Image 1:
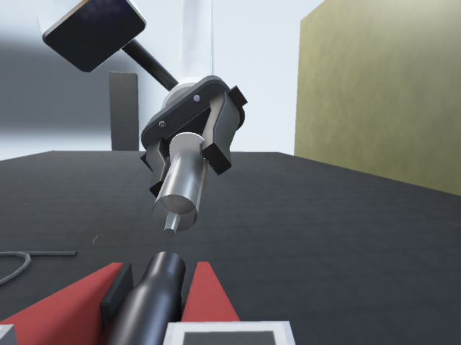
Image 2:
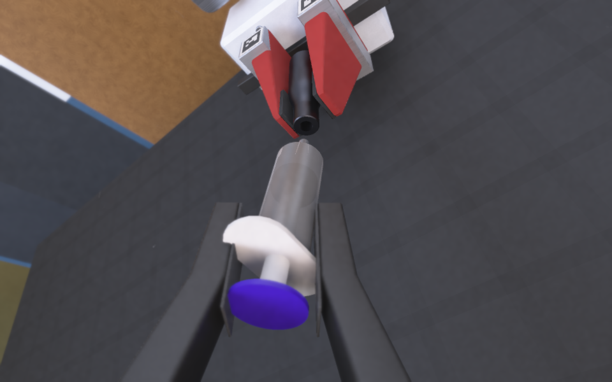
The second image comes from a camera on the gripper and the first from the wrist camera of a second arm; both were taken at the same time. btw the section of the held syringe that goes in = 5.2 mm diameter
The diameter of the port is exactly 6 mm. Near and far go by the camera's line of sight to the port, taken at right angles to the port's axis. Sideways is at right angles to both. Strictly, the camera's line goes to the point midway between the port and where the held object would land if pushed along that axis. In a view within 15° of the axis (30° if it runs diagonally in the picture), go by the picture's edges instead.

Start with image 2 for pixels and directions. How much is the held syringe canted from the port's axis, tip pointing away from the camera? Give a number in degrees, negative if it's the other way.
9.0
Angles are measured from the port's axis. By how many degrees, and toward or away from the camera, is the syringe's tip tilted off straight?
9.0 degrees, away from the camera.
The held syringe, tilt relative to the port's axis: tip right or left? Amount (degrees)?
Right, 7.4°
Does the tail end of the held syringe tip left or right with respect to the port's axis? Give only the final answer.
Left
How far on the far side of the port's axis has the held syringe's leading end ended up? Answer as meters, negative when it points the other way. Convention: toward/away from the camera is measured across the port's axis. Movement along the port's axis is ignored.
-0.005
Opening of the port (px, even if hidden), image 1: (167, 267)
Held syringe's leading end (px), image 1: (169, 232)
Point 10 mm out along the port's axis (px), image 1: (172, 252)
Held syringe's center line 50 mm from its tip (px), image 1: (186, 173)
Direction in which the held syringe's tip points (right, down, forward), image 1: [0.00, 0.44, -0.90]
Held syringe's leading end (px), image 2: (304, 143)
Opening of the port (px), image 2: (306, 126)
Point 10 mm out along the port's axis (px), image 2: (306, 141)
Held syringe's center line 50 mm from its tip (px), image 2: (283, 233)
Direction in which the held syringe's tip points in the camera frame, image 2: [0.12, -0.66, 0.74]
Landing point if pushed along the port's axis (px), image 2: (304, 117)
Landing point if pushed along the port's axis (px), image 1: (160, 255)
